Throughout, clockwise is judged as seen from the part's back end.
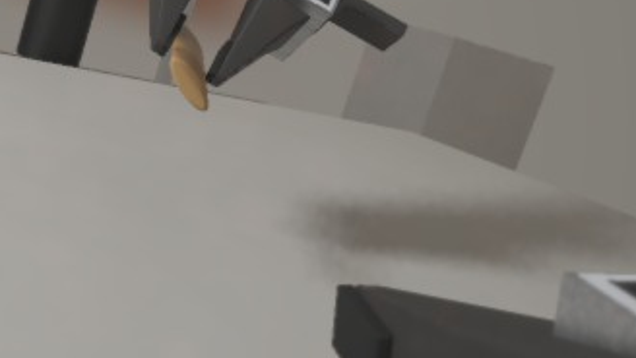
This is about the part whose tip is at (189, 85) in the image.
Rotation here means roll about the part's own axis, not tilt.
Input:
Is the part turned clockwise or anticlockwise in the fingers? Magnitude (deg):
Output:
anticlockwise, 27°
